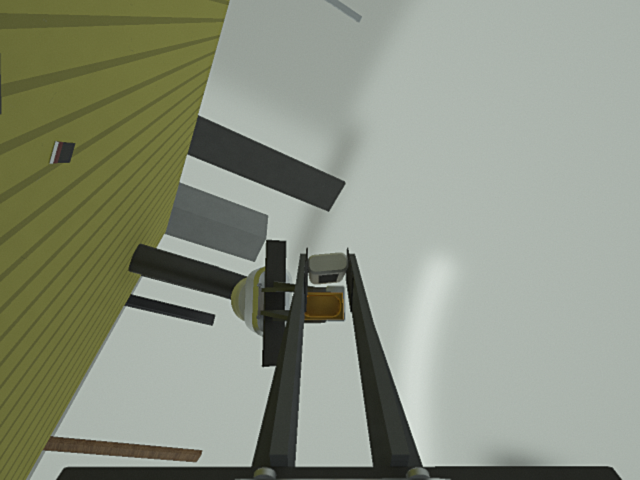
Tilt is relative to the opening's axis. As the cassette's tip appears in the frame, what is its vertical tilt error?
Tip tilted down
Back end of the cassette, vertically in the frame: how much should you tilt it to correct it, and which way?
7°, down
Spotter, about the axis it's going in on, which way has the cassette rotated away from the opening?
Counterclockwise
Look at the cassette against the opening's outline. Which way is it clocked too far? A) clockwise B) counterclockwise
B
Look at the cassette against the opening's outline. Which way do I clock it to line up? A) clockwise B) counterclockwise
A
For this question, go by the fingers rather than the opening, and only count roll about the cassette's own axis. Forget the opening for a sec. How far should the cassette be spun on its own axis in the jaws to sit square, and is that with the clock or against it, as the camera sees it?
6 degrees with the clock
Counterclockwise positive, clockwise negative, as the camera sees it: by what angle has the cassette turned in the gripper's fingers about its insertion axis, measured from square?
6°
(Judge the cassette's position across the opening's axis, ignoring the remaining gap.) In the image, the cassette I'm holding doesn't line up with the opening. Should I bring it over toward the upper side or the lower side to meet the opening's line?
lower
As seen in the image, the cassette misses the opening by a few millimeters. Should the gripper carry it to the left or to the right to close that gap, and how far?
To the left, 3 mm
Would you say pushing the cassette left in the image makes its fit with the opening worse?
No
